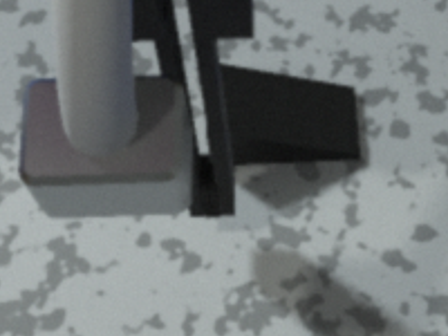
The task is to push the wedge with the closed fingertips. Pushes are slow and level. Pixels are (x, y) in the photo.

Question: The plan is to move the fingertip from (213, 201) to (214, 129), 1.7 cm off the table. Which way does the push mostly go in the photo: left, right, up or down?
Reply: up

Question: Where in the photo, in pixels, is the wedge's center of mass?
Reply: (265, 117)

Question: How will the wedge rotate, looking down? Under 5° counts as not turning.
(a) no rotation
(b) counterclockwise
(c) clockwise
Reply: c
